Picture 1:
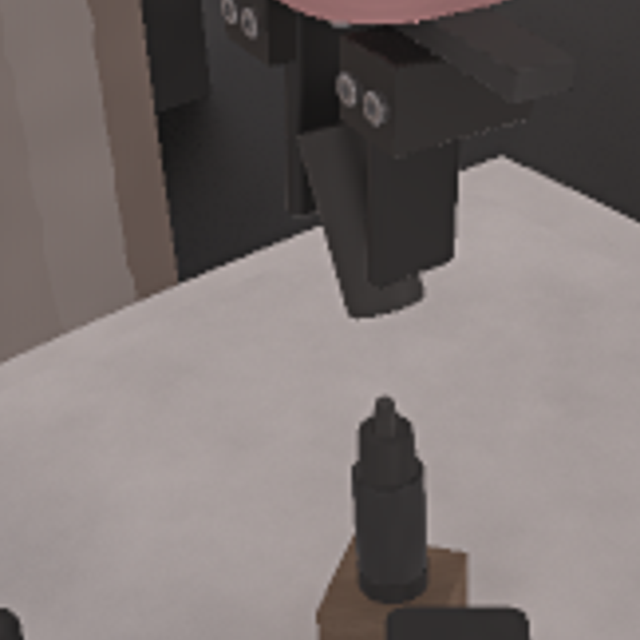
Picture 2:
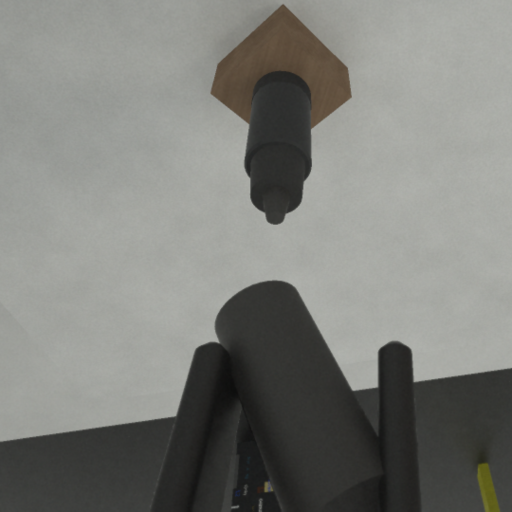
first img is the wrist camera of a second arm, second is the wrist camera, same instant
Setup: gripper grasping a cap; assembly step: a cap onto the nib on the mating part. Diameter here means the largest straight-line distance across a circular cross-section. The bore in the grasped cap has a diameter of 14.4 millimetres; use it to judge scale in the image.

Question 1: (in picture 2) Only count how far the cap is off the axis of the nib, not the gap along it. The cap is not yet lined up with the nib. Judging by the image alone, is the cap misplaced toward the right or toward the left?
Toward the left
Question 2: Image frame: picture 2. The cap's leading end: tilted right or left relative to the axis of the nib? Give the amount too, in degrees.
22° left
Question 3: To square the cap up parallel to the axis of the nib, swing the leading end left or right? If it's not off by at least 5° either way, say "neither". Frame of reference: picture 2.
Right
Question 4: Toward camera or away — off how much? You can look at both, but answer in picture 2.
0.7 mm away from the camera.
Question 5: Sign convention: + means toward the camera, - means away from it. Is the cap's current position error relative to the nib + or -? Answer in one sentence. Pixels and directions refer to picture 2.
The error is -.
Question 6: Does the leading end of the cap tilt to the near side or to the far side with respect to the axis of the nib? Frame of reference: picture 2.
Far side
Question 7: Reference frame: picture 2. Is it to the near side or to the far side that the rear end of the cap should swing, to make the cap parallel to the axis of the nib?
Far side
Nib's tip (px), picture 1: (384, 401)
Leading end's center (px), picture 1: (386, 306)
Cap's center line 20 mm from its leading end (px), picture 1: (360, 211)
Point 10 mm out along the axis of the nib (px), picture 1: (382, 362)
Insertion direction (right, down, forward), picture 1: [0.03, 0.71, 0.71]
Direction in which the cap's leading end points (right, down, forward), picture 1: [0.26, 0.87, 0.42]
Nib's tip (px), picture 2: (275, 218)
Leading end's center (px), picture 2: (258, 312)
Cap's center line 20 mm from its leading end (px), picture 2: (299, 402)
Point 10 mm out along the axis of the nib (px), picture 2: (273, 251)
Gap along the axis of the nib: 24.9 mm
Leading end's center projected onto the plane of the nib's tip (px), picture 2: (265, 219)
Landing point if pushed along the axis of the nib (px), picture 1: (391, 405)
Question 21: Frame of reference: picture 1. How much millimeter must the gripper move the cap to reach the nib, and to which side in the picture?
1.4 mm to the left
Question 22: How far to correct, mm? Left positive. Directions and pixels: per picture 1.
1.4 mm
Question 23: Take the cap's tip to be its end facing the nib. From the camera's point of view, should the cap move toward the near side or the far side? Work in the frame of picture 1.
Toward the far side.
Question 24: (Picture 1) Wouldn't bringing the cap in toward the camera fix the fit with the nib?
No
